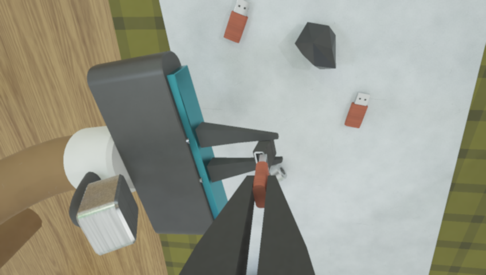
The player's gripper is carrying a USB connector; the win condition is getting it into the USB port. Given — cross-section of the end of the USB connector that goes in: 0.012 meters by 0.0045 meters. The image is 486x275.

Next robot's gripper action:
Tilt the USB connector's tail end 10 degrees to the left and 7 degrees further from the camera, pivoting on its leading end. Turn it 3 degrees anticlockwise, as seen from its tail end. Shift the USB connector 2.2 mm to the left and 1.5 mm further from the camera. Then push it straight in.

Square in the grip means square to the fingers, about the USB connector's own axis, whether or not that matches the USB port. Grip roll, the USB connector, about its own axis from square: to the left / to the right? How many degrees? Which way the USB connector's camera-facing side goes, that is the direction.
4 degrees left

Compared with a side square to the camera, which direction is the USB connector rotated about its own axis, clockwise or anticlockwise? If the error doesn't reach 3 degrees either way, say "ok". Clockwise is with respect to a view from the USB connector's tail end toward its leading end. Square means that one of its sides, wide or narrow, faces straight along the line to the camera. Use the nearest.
Anticlockwise
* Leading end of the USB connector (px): [264, 161]
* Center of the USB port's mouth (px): [260, 161]
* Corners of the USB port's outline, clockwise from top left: [255, 153], [262, 153], [266, 169], [259, 169]
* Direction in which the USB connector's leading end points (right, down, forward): [0.12, -0.45, 0.88]
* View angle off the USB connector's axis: 32 degrees
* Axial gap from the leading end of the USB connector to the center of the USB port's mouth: 0.9 mm
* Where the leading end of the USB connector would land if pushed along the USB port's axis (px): [264, 161]
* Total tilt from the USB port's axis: 12 degrees
